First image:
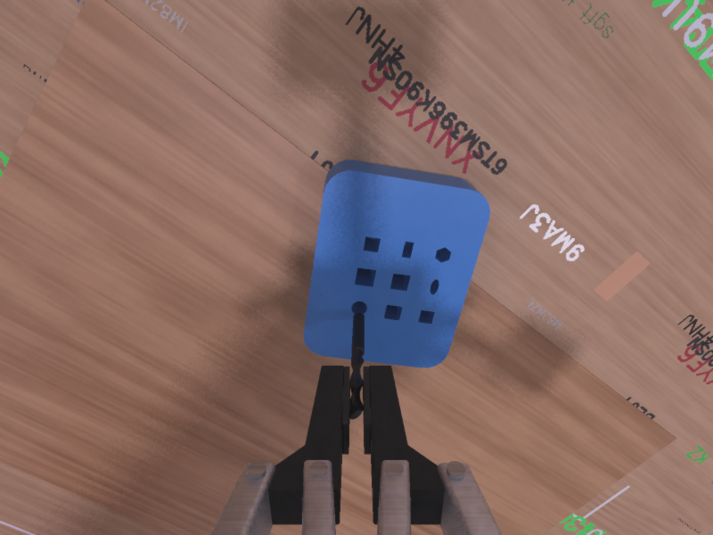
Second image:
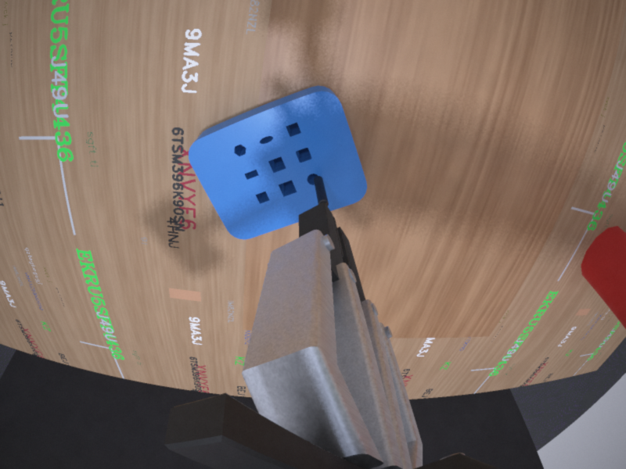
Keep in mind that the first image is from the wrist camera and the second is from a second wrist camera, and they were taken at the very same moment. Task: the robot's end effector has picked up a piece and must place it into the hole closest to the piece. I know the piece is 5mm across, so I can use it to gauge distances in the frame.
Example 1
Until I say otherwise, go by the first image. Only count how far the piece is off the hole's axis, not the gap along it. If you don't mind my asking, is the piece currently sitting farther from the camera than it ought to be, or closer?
farther
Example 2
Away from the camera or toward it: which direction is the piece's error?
Away from the camera.
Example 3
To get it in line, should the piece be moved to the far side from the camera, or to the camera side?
To the camera side, 2.7 mm.
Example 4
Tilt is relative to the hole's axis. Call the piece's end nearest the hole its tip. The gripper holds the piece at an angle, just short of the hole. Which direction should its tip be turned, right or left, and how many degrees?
Left, 3 degrees
